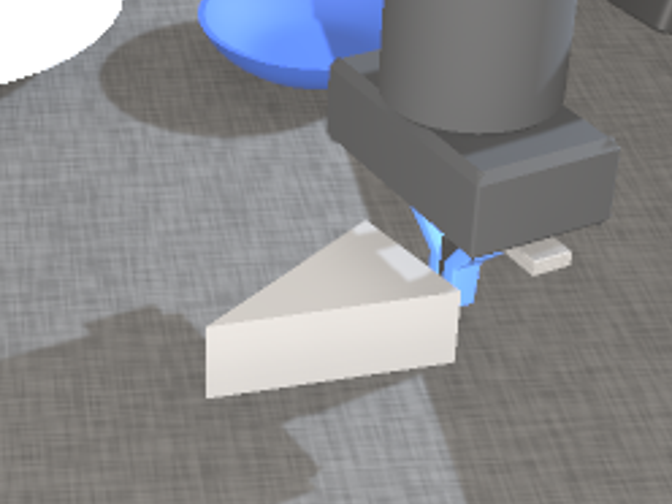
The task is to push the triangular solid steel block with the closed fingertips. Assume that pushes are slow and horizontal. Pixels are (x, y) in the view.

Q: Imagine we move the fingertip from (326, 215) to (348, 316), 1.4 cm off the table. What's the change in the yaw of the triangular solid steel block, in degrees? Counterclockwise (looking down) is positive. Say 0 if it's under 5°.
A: -25
